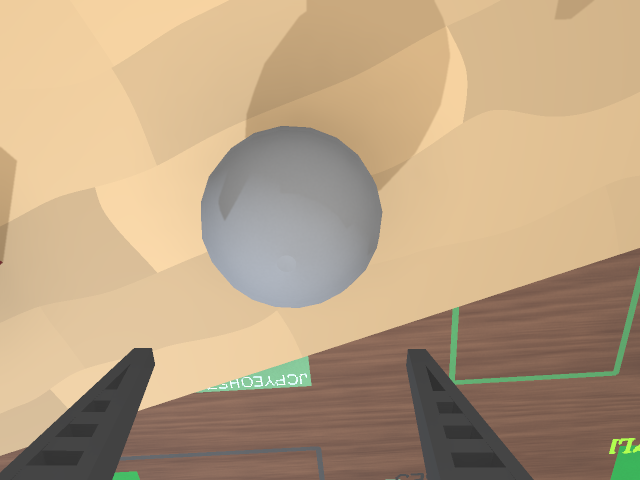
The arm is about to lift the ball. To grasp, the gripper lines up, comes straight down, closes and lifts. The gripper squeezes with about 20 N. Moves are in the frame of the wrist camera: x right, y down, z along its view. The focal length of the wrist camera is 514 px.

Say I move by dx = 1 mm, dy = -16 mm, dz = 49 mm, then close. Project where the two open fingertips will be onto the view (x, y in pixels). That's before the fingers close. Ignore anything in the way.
(201, 278) and (385, 279)

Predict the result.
A finger catches its edge, and pushes it aside.

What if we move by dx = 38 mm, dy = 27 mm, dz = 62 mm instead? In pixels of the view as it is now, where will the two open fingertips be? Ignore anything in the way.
(307, 389) and (479, 390)

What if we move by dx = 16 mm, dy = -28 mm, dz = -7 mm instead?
(212, 246) and (479, 247)
